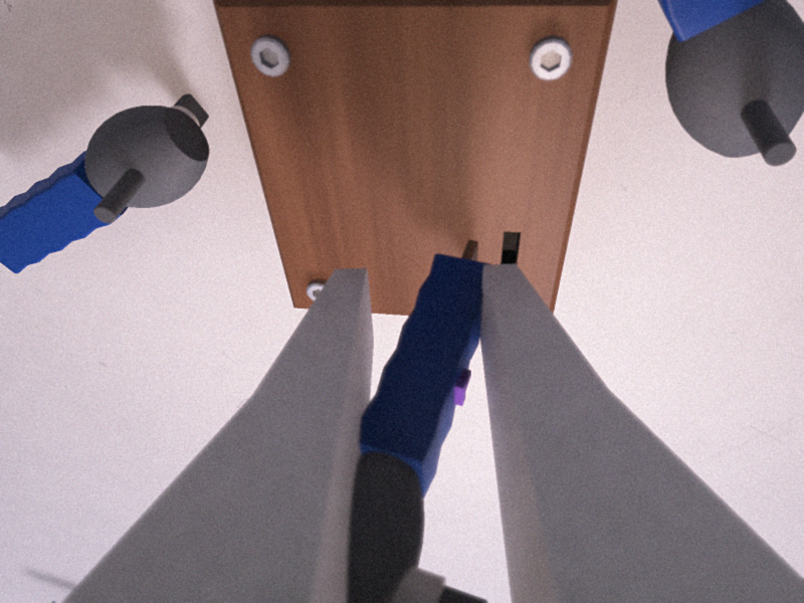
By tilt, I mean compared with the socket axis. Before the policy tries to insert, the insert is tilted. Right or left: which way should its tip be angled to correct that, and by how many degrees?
Left, 11.8 degrees
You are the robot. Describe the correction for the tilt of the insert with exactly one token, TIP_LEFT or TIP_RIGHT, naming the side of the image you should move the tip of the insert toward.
TIP_LEFT
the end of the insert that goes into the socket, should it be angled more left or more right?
left
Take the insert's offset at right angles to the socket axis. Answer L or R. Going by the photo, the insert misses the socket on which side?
L
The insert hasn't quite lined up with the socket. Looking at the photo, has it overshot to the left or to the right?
It has overshot to the left.
